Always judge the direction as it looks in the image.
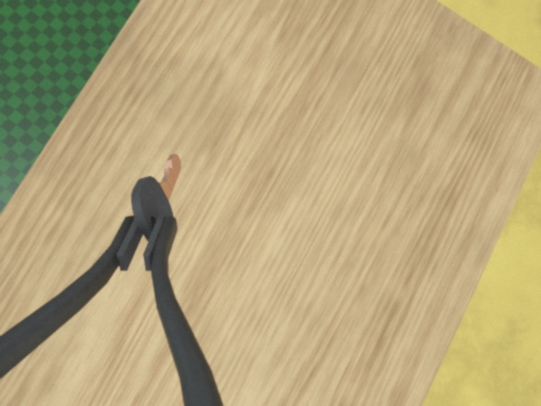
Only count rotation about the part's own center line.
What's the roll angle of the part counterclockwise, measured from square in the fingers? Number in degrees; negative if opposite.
19
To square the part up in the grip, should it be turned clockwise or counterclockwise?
Clockwise
